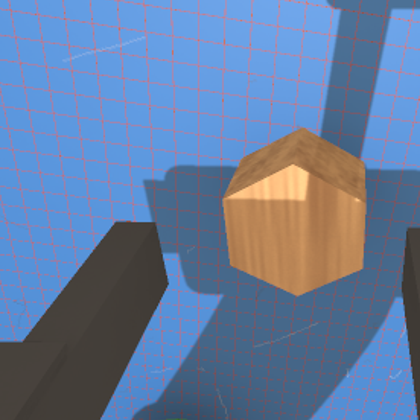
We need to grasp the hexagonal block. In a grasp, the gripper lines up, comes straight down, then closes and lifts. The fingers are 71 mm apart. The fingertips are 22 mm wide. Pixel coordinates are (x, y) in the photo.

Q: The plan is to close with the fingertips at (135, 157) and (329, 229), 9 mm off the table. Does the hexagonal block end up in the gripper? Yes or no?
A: No
